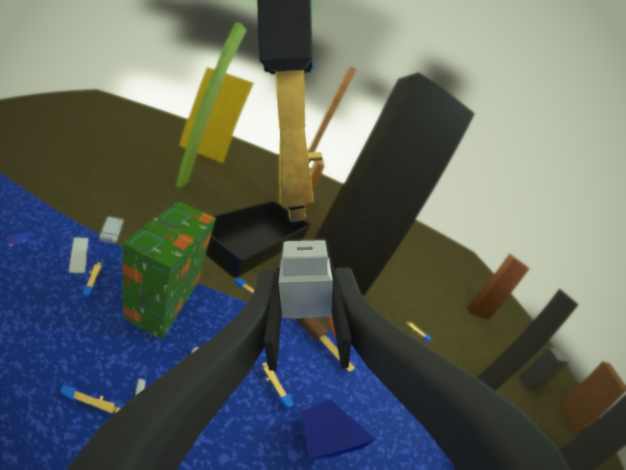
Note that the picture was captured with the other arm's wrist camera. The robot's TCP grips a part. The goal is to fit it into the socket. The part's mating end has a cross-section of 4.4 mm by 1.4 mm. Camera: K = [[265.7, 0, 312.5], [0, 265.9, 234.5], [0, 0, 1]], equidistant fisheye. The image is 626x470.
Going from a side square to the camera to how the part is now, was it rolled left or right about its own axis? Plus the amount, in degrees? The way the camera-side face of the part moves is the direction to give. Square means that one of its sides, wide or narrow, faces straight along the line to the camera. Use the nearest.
Can't tell exactly from this view: probably between 13 degrees left and 18 degrees right. A closer look or another angle would help.
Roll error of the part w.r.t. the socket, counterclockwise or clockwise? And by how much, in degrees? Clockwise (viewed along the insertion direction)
Hard to tell from this view: somewhere between 6 degrees counterclockwise and 37 degrees counterclockwise. A closer look or another angle would help.
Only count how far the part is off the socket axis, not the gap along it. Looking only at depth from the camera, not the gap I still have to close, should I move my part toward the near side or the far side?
Toward the far side.
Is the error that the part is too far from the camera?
No
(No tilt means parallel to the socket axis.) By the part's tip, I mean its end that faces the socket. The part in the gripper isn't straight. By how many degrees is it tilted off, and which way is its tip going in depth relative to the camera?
5°, tip away from the camera
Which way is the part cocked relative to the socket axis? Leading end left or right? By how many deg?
1 degree right
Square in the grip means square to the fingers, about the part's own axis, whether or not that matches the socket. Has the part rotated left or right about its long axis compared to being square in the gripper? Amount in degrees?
Unclear from this view: somewhere between 1 degree right and 32 degrees right. A closer look or another angle would help.
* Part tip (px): (297, 219)
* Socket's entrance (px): (304, 248)
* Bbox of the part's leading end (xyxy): [289, 217, 305, 222]
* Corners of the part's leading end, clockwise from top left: (289, 220), (304, 217), (305, 219), (290, 222)
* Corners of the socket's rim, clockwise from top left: (296, 246), (312, 246), (312, 249), (296, 250)
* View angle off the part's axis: 62 degrees
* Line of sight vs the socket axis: 61 degrees
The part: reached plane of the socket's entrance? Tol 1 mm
No
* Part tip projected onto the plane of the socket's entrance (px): (298, 250)
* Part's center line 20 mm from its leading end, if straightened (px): (295, 149)
